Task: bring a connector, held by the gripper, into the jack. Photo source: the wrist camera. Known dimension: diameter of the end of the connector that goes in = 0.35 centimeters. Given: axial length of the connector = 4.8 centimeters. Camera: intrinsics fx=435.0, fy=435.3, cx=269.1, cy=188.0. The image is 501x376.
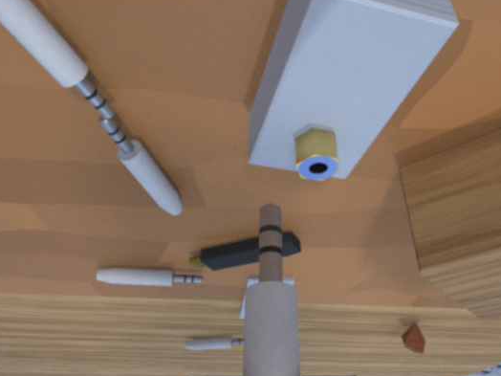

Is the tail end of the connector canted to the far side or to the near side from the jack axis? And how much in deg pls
0°

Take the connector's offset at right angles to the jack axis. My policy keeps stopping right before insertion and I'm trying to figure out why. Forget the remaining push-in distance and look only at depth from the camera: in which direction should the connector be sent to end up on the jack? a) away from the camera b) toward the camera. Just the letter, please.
a

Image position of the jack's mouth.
(318, 168)

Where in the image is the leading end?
(270, 207)

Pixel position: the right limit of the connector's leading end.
(277, 206)

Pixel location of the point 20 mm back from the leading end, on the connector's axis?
(271, 333)

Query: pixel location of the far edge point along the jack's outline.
(318, 173)

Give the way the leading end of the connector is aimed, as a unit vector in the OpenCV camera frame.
[-0.01, -0.83, 0.55]

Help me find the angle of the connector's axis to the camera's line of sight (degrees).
59°

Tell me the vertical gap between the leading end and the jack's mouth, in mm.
21 mm

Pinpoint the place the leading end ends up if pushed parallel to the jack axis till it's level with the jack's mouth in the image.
(269, 110)
